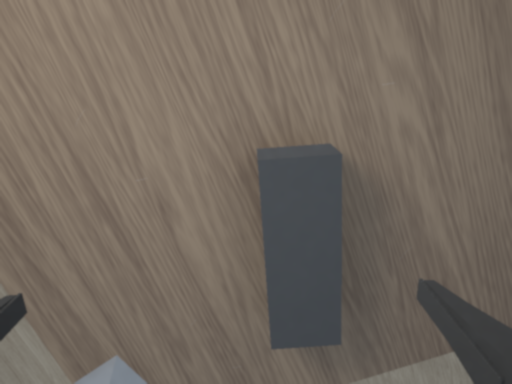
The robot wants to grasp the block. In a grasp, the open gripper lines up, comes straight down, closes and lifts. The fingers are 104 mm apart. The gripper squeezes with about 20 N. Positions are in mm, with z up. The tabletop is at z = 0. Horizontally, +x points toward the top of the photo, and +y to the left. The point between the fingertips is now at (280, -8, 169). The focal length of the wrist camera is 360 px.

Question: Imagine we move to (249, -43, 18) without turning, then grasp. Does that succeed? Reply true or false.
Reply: true
